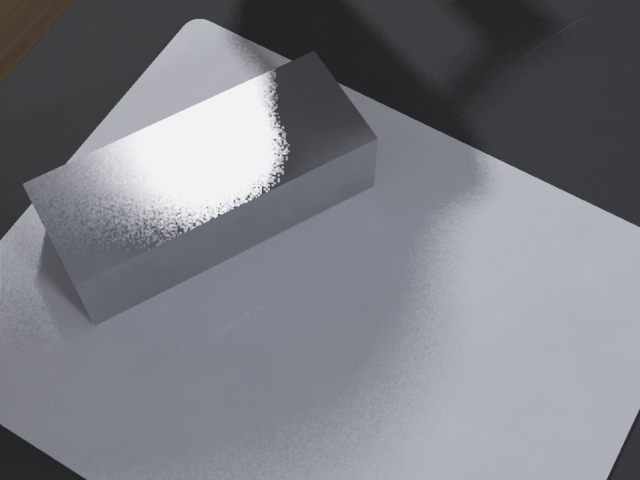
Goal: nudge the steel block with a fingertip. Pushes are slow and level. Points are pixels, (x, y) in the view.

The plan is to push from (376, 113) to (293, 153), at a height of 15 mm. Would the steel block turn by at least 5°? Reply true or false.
false
